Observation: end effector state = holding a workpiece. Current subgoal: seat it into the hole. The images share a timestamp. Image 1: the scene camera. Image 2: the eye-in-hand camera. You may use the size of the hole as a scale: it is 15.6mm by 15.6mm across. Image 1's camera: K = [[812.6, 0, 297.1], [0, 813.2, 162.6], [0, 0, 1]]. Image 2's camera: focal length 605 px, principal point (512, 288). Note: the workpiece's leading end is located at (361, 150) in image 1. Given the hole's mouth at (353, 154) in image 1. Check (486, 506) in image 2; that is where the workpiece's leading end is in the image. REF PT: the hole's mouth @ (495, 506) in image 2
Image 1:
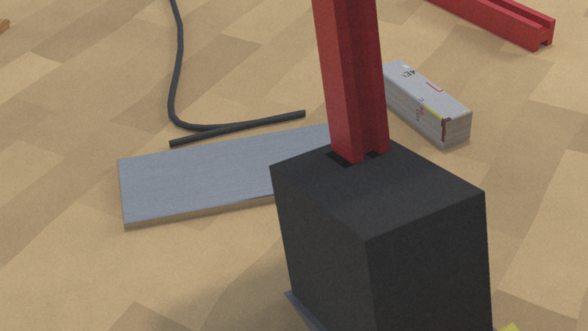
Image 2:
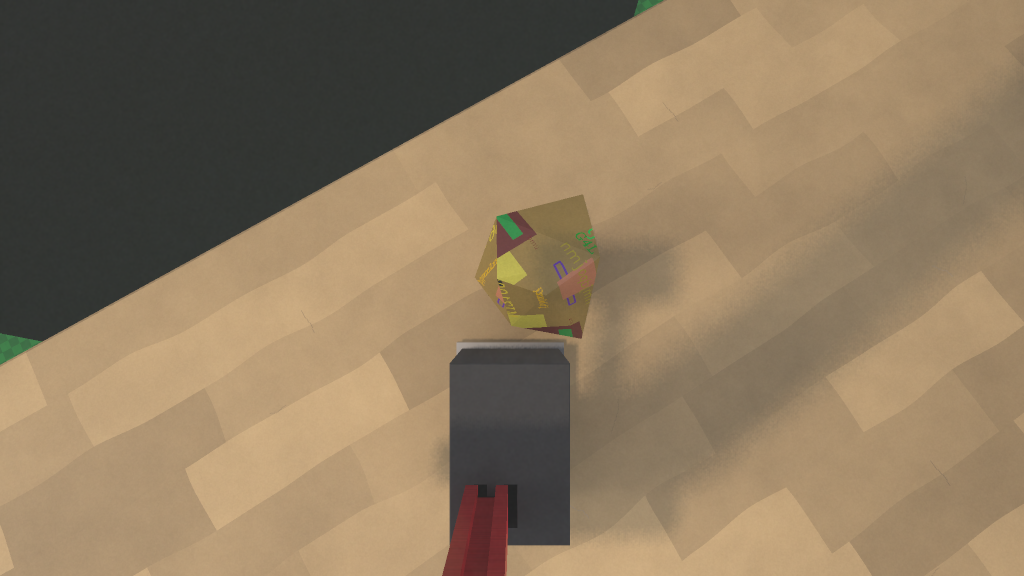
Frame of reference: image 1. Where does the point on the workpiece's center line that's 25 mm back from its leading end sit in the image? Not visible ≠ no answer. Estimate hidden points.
(353, 84)
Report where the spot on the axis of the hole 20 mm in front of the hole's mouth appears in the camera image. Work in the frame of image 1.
(346, 101)
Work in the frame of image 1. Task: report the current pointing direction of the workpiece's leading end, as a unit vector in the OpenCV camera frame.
[0.14, 0.89, 0.44]
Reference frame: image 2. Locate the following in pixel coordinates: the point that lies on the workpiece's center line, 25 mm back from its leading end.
(483, 533)
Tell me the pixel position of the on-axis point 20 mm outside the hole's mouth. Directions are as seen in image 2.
(493, 528)
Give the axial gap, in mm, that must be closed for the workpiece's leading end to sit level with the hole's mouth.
0.2 mm
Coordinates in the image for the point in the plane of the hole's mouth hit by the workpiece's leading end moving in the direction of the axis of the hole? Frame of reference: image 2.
(486, 505)
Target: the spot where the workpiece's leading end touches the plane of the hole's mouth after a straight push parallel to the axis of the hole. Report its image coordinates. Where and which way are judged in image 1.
(361, 151)
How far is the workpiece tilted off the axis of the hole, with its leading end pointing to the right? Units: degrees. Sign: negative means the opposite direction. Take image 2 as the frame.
0.3
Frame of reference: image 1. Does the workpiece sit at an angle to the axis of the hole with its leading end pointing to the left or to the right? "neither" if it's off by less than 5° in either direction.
neither
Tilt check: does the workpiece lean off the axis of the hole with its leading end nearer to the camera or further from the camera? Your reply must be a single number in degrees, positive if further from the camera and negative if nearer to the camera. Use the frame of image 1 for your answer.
0.3
